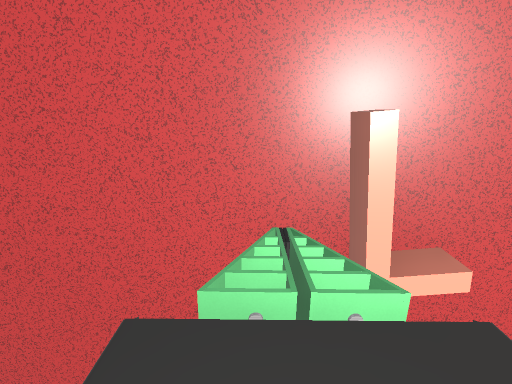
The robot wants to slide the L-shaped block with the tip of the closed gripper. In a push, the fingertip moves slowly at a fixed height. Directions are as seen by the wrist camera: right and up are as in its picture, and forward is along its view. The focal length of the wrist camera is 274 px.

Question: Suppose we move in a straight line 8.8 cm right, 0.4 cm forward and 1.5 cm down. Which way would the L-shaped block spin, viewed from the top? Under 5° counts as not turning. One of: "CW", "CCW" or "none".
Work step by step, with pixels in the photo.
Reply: The push goes from (282, 239) to (413, 261).
In the photo, it goes mostly right.
The center of mass is at (384, 226). Projected to the push's height, it's at (389, 230).
The push's line passes below the center of mass.
Pushing right, below the center of mass, turns it counterclockwise.
Answer: CCW

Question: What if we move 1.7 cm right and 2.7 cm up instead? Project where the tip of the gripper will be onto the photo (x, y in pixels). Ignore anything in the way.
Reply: (307, 197)

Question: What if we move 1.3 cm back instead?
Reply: (284, 243)
